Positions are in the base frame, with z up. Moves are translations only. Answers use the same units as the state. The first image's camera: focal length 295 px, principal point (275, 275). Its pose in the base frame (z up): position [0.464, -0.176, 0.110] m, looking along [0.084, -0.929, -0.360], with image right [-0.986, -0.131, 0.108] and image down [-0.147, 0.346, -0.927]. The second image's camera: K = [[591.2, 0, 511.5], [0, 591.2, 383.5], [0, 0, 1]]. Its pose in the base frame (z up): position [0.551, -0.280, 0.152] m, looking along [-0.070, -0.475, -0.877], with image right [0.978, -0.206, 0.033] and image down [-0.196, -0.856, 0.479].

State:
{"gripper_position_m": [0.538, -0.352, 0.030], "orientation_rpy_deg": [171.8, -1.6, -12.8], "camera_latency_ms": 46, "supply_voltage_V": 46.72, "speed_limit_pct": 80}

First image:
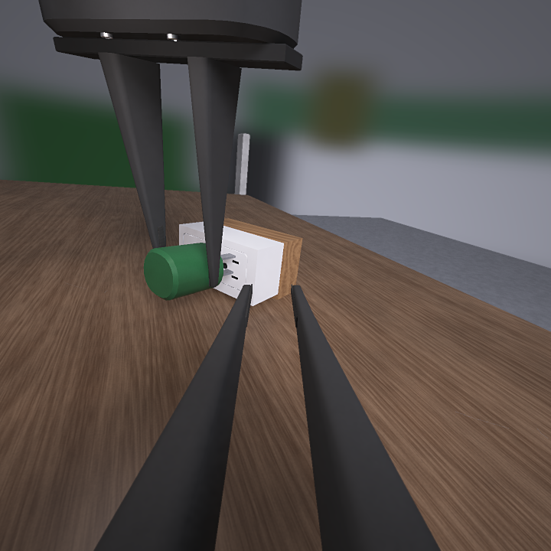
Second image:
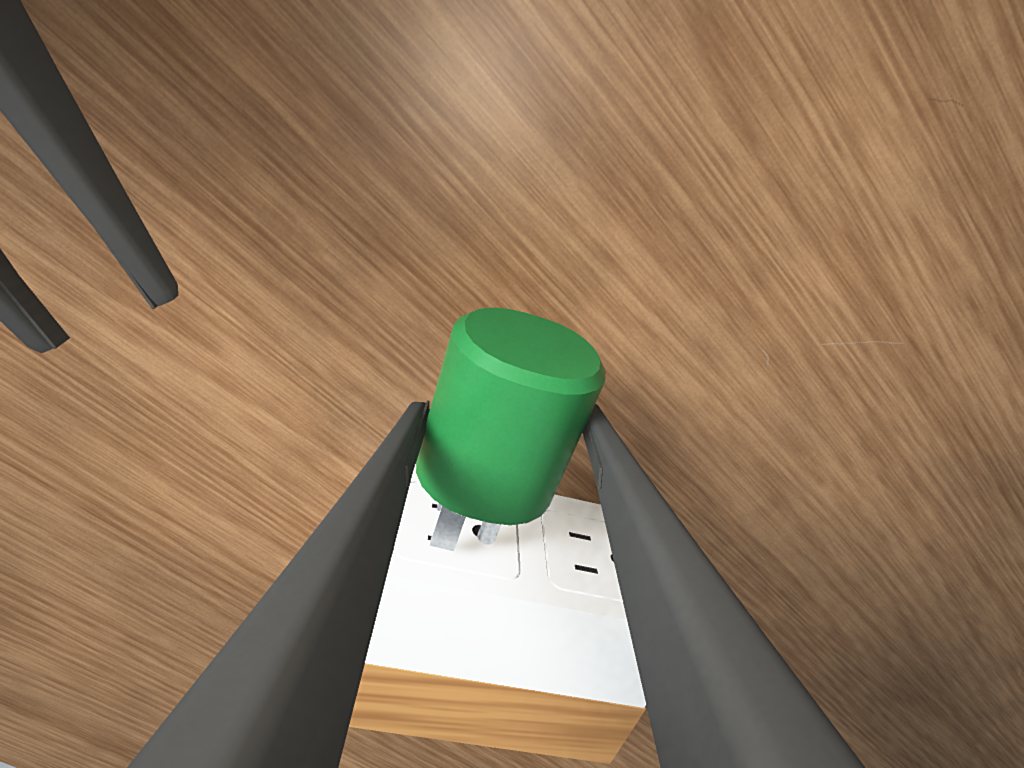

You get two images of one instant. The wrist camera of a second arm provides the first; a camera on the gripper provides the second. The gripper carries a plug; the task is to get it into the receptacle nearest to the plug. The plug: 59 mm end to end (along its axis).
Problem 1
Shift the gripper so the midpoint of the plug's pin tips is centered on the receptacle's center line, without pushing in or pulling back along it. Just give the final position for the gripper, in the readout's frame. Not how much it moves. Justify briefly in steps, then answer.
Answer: Now at [0.538, -0.352, 0.030]
Move by [0.000, 0.000, -0.006]
x: 0.538 + 0.000 = 0.538
y: -0.352 + 0.000 = -0.352
z: 0.030 - 0.006 = 0.024
Answer: [0.538, -0.352, 0.024]
